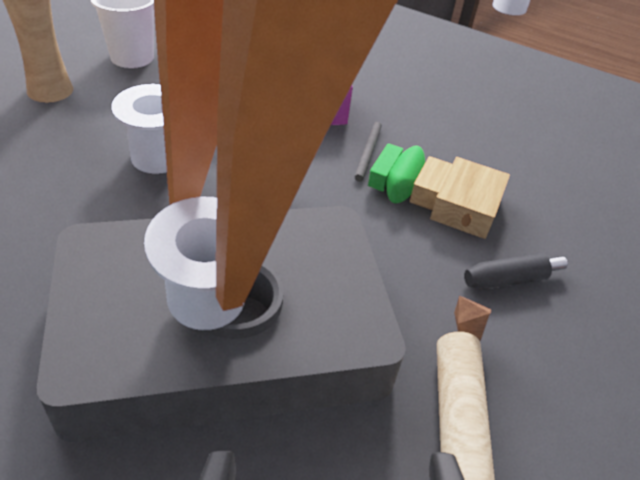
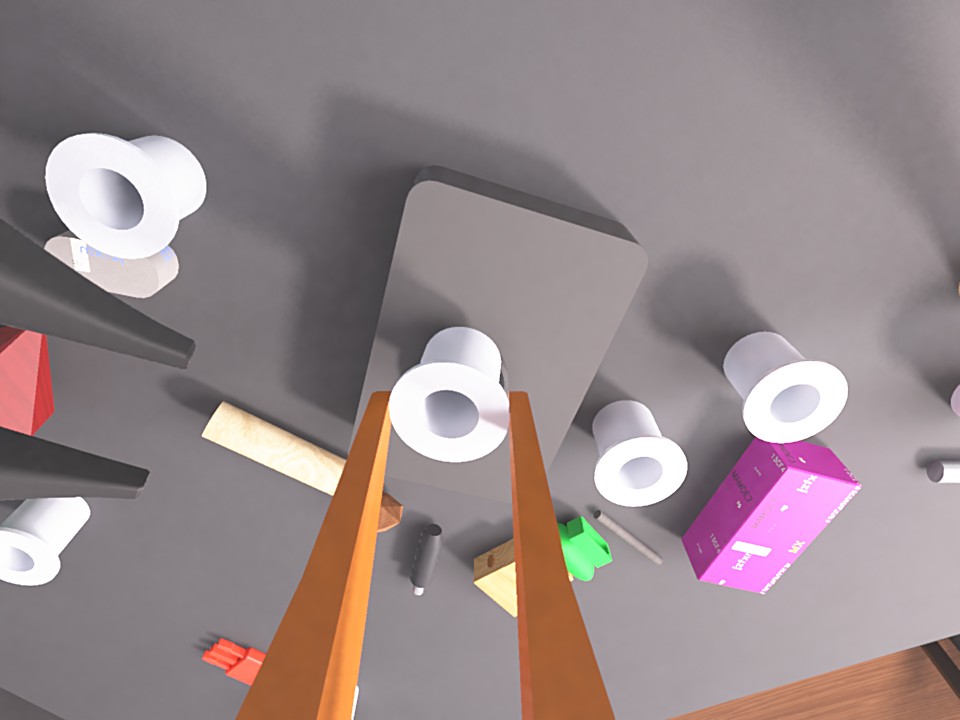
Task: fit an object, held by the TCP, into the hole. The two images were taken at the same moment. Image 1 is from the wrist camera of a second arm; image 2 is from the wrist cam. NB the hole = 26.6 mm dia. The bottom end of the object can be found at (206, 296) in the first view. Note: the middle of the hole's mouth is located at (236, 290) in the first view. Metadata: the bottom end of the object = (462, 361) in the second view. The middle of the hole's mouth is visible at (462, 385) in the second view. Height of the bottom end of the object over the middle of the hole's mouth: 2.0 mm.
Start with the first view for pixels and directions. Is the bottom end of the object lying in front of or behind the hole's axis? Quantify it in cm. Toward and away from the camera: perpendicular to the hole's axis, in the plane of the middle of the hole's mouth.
In front, 0.36 cm

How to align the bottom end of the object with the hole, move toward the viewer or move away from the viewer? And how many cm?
Away, 0.36 cm

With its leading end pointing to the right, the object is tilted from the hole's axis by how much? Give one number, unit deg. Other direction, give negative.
-2

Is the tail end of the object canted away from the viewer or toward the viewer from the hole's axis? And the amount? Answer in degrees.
Toward, 5 deg

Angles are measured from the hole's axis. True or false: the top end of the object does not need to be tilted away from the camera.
False
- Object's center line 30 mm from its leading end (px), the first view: (205, 241)
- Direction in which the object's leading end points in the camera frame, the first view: [-0.13, 0.63, 0.76]
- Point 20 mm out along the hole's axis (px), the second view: (460, 419)
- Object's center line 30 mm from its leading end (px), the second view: (449, 413)
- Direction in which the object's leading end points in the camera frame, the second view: [0.09, -0.51, 0.86]
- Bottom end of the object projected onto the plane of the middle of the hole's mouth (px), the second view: (462, 358)
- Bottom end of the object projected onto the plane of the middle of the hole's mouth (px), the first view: (206, 300)

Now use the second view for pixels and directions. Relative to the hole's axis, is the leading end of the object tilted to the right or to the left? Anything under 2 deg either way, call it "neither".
Right
